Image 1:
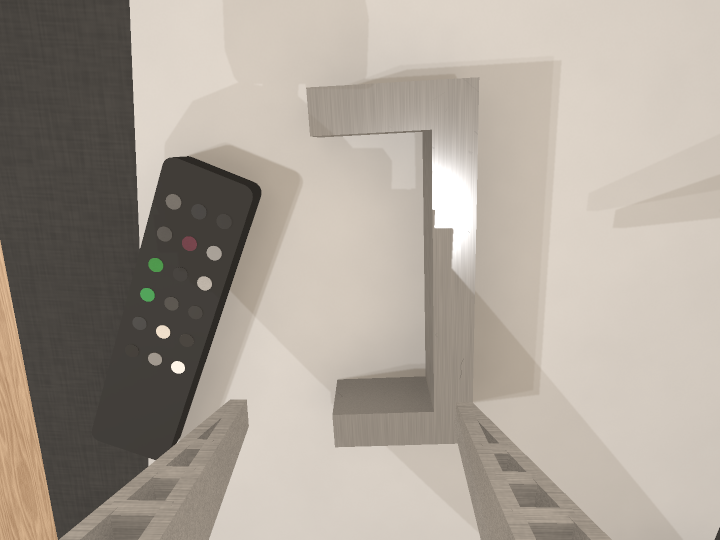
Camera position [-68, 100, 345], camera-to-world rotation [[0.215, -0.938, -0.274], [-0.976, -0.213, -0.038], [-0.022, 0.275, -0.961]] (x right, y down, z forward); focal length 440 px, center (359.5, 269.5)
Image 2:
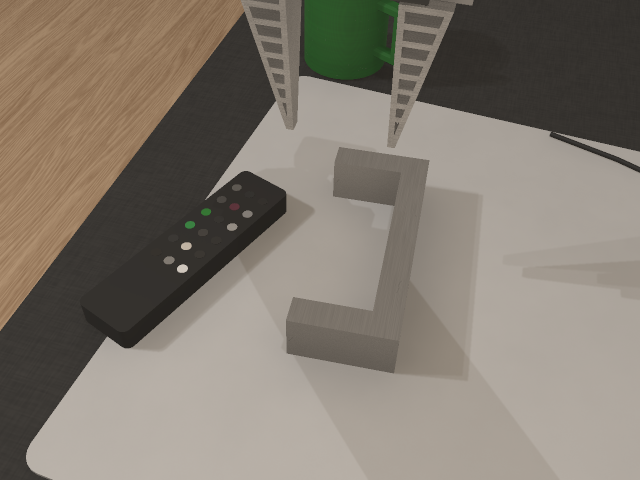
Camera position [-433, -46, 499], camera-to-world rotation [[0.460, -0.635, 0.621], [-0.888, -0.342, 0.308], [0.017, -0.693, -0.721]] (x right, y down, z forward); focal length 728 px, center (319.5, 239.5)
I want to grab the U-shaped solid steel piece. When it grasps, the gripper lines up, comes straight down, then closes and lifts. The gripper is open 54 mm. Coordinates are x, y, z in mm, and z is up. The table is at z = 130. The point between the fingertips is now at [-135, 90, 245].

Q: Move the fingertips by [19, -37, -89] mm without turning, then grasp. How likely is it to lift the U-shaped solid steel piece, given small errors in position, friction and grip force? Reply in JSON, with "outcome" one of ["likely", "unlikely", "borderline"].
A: {"outcome": "borderline"}

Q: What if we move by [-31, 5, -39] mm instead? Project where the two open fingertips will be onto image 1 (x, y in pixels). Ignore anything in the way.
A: [250, 419] and [399, 421]

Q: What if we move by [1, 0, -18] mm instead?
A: [264, 374] and [445, 376]
